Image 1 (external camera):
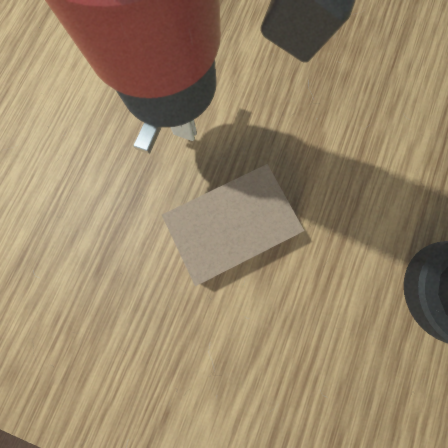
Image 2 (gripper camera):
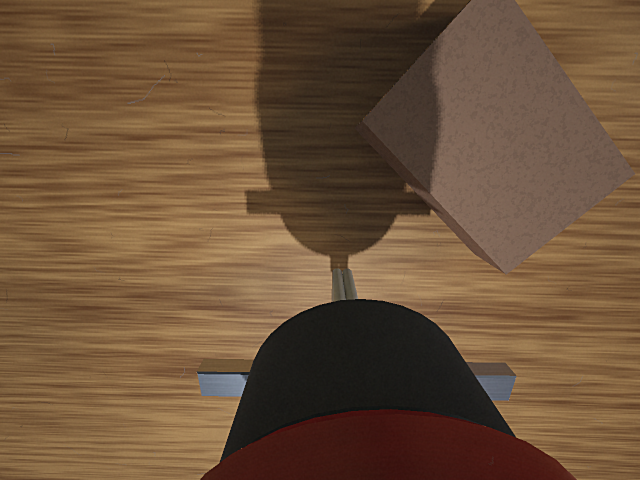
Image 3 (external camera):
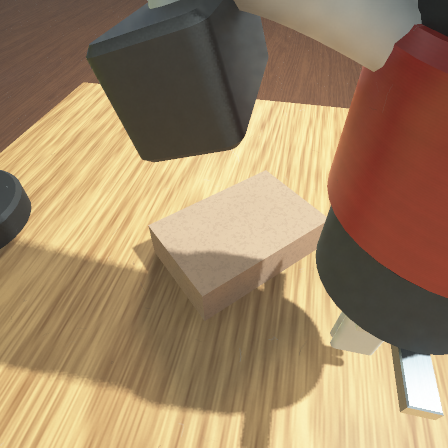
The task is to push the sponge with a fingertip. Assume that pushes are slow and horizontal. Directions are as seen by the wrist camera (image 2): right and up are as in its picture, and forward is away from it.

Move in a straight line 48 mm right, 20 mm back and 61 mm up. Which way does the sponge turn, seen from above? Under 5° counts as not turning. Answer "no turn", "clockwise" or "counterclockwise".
clockwise
